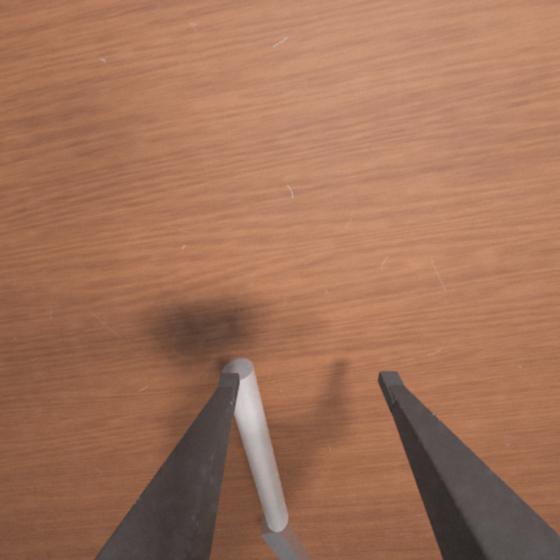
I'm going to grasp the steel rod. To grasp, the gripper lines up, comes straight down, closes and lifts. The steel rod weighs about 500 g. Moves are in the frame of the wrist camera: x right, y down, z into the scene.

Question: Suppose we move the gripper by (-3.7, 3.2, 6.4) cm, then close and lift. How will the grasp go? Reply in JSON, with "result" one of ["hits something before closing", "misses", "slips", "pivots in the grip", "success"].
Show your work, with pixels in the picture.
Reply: Open fingertips: (201, 389) and (292, 388)
Their height above the table: 0.6 cm
Way in: clear.
The fingers overlap it by 1.5 cm from their tips.
Width at the pads: 2.1 cm
Once gripped, the pads press on it about 5° from head-on.
Weight: about 500 g
Center of mass: (261, 457), 7.2 cm horizontally from the middle of where it's gripped
That's more twist than the pads can resist.
Answer: {"result": "pivots in the grip"}

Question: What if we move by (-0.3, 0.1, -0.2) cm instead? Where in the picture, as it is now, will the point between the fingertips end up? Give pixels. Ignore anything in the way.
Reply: (303, 380)

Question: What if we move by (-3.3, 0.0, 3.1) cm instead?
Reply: (246, 357)

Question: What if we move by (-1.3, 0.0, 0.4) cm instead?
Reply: (280, 374)

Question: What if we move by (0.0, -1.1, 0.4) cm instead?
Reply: (307, 351)
